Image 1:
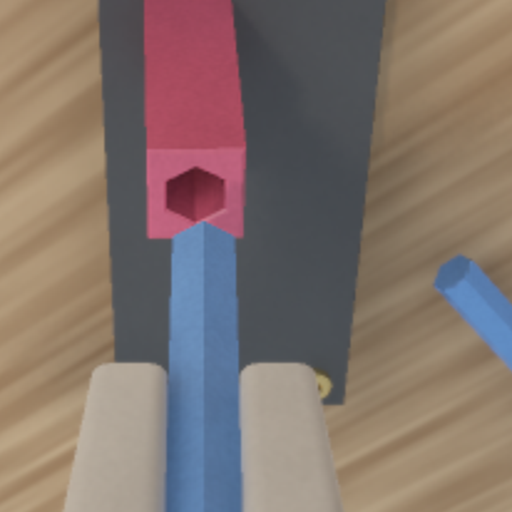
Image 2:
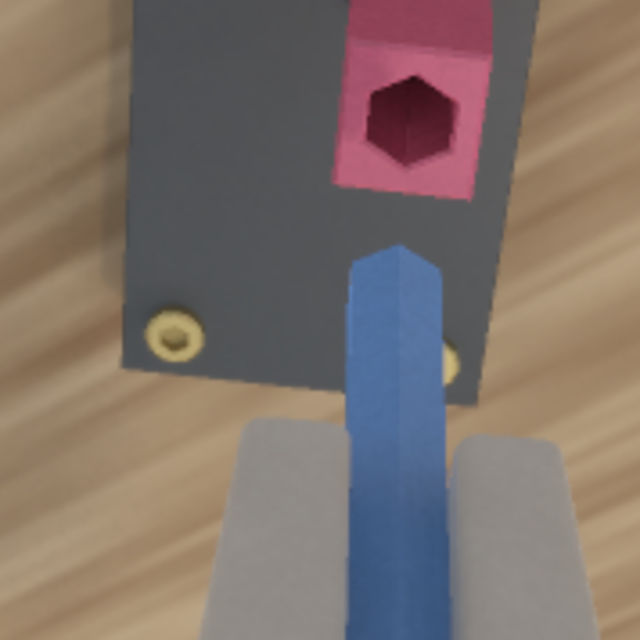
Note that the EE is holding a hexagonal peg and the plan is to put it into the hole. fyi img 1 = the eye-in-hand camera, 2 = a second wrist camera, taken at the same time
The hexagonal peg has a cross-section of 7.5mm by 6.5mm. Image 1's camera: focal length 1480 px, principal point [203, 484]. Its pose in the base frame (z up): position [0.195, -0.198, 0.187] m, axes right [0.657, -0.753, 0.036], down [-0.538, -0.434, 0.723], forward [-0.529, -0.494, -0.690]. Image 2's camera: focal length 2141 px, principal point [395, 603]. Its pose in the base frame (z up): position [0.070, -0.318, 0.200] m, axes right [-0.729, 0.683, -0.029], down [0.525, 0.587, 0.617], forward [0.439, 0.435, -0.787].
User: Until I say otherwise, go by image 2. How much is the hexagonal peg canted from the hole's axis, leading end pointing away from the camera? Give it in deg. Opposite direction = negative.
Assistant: -4

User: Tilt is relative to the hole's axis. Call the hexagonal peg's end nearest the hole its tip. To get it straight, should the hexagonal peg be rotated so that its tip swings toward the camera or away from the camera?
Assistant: Away from the camera

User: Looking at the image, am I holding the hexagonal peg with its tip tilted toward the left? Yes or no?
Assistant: Yes

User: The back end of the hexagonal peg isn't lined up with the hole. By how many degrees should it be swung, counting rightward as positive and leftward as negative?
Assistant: -2°

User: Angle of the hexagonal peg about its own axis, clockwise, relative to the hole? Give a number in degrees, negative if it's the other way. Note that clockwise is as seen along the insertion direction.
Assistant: 0

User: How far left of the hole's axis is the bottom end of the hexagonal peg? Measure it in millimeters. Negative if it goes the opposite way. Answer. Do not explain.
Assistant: 1

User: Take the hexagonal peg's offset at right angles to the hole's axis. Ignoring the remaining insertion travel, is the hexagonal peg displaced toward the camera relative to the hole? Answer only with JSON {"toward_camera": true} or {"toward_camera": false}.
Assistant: {"toward_camera": false}

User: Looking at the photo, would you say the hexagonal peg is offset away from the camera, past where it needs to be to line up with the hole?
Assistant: Yes

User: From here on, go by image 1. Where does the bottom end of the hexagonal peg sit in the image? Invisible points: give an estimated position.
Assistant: [203, 249]

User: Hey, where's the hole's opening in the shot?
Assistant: [196, 196]

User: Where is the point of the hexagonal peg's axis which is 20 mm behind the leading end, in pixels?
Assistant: [203, 367]

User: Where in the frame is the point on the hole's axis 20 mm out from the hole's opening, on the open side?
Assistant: [202, 308]

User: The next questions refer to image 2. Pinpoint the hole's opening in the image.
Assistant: [410, 123]

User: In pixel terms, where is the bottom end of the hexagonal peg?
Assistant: [394, 285]

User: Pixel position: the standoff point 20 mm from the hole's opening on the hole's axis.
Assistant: [403, 249]

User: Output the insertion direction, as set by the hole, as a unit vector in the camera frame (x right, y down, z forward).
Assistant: [0.03, -0.62, 0.79]

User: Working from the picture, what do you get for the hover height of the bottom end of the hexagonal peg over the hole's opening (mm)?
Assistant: 16

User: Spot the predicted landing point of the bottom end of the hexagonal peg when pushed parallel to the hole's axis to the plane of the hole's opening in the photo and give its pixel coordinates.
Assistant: [400, 180]

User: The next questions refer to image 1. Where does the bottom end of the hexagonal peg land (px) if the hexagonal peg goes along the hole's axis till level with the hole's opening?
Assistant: [198, 159]

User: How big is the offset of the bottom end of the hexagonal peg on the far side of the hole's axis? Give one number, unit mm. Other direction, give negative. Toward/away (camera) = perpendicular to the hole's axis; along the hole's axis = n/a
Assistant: -5

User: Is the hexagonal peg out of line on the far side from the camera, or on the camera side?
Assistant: On the camera side, 5 mm.
